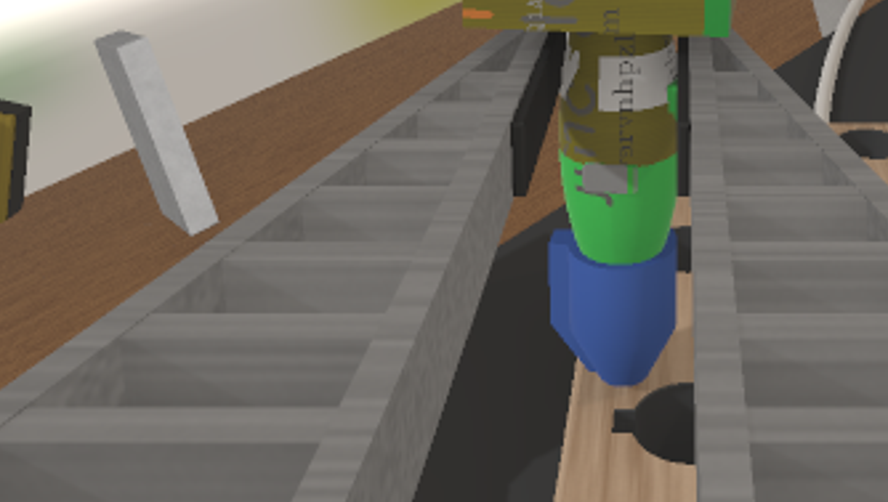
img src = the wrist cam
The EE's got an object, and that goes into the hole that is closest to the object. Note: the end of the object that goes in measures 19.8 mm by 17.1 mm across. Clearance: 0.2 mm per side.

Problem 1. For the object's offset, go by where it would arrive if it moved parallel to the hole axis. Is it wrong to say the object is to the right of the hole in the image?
Yes
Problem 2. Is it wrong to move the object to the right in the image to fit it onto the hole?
No
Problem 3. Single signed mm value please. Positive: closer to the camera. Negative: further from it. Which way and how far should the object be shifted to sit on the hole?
9.2
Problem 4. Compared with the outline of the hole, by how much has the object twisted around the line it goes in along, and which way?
Clockwise, 6°.
